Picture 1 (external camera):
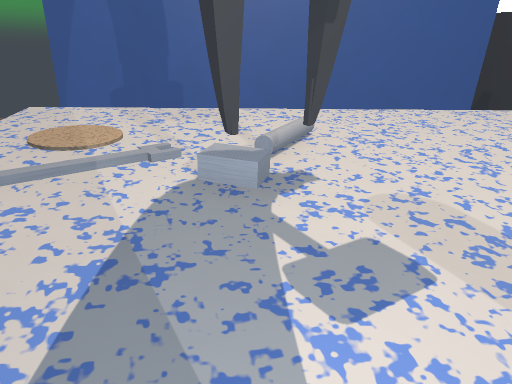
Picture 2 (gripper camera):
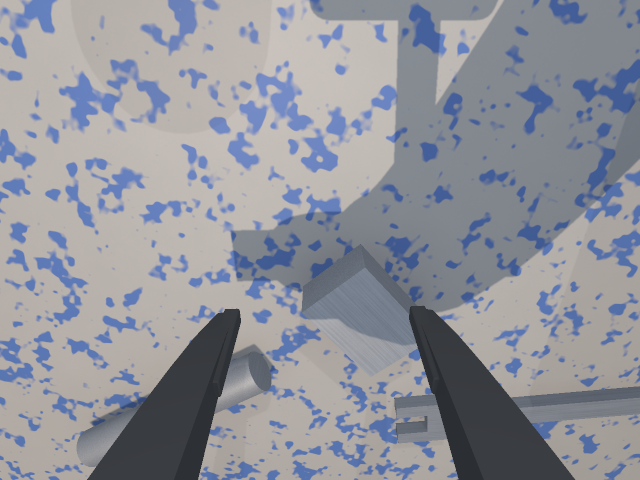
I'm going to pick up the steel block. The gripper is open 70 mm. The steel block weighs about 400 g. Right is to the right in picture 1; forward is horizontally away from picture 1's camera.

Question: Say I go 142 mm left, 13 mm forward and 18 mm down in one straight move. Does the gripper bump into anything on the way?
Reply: No
